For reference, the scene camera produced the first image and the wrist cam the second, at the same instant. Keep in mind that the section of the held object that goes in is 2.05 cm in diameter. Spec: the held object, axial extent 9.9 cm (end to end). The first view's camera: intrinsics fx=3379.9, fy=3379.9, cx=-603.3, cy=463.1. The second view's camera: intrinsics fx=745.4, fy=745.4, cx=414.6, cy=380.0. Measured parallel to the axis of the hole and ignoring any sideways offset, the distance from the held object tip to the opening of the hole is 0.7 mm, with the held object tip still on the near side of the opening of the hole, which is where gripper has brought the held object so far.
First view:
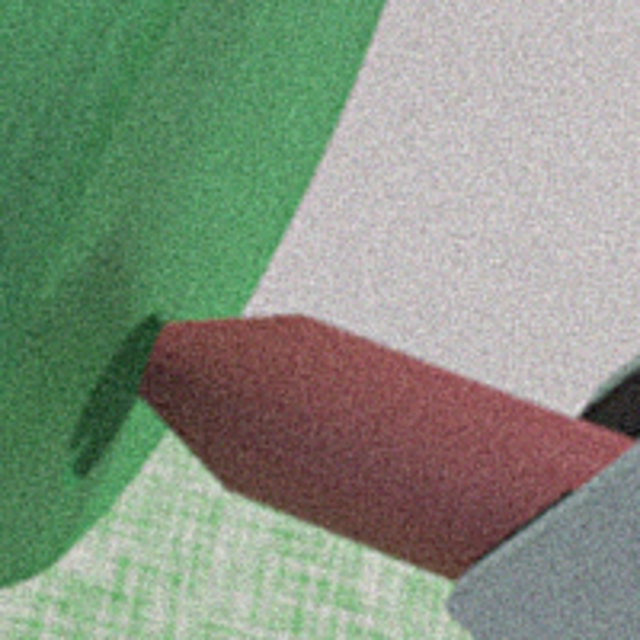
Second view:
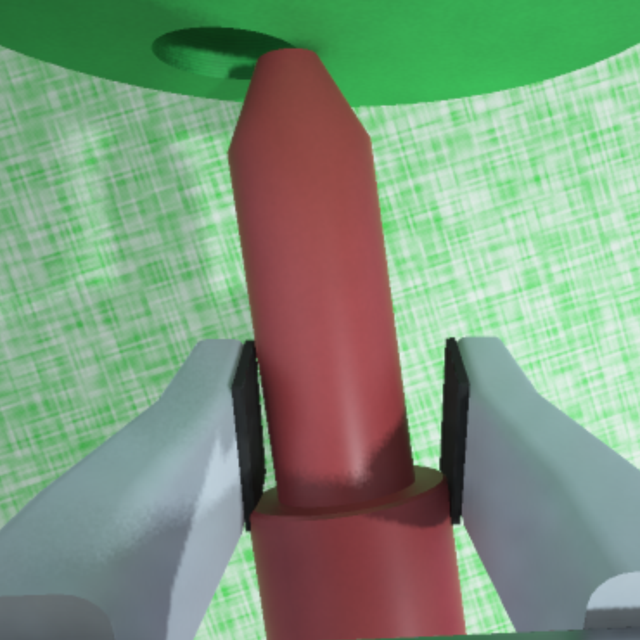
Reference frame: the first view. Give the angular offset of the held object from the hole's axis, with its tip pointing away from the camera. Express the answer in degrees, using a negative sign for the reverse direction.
-5
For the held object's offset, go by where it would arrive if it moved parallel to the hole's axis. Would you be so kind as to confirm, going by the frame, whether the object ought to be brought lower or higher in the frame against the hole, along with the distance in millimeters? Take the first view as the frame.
Lower, 5.9 mm
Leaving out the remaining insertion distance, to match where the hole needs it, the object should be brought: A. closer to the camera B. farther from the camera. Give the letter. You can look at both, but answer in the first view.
A
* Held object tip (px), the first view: (154, 358)
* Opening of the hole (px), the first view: (112, 400)
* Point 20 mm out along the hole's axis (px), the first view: (283, 486)
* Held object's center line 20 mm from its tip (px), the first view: (332, 429)
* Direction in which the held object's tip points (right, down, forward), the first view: [-0.87, -0.38, 0.30]
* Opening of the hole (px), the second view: (229, 55)
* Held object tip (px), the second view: (287, 59)
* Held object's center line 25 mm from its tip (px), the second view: (312, 237)
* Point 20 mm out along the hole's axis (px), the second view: (233, 199)
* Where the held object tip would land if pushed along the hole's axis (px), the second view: (287, 54)
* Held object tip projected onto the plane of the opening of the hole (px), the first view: (148, 356)
